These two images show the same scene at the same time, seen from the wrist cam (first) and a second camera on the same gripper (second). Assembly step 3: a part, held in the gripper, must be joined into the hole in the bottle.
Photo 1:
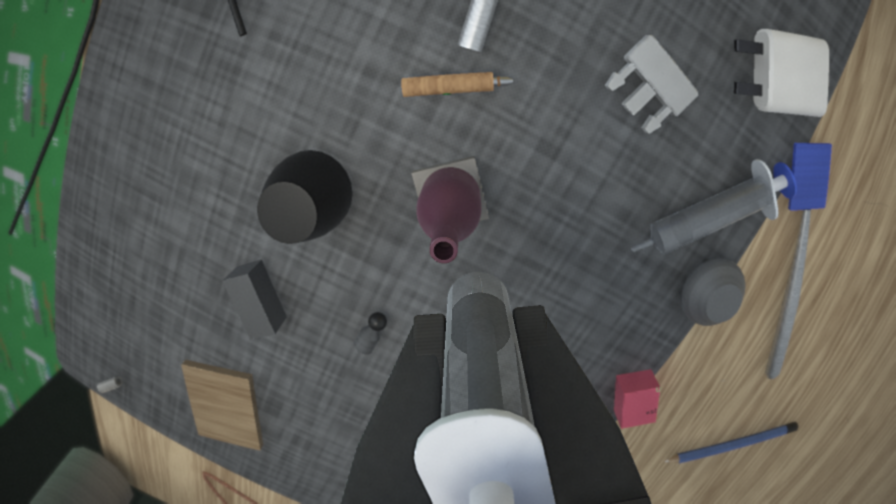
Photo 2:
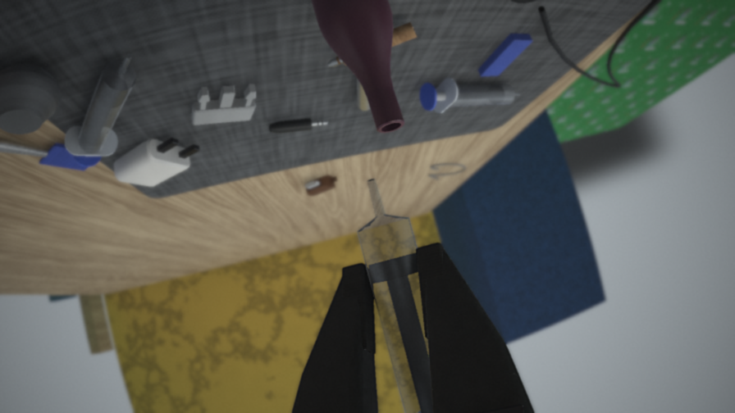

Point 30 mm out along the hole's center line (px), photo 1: (438, 289)
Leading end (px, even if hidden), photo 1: (476, 278)
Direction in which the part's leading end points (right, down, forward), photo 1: [0.03, -0.35, 0.94]
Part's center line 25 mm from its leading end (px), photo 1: (479, 316)
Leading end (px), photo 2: (370, 179)
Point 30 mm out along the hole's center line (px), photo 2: (416, 211)
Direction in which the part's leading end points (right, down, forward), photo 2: [-0.25, -0.96, 0.15]

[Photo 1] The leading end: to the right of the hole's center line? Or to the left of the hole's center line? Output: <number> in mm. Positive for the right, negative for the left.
11.3

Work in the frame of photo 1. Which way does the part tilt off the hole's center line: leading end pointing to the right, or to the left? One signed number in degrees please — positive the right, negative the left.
-1.0

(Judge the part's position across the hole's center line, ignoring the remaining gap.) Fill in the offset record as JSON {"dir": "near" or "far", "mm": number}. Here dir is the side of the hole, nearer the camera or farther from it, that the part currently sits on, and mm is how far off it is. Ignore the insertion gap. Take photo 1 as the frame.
{"dir": "far", "mm": 2.5}

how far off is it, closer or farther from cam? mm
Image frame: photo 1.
farther, 2.5 mm
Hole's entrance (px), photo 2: (391, 127)
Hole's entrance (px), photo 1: (443, 250)
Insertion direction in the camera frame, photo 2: [-0.26, -0.95, 0.18]

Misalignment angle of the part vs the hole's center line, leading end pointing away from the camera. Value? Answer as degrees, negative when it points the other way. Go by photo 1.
1.3

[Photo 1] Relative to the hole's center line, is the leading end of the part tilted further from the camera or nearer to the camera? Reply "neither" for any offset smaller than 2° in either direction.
neither
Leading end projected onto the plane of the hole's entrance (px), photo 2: (358, 135)
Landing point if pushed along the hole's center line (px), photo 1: (475, 258)
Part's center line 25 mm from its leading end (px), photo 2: (390, 253)
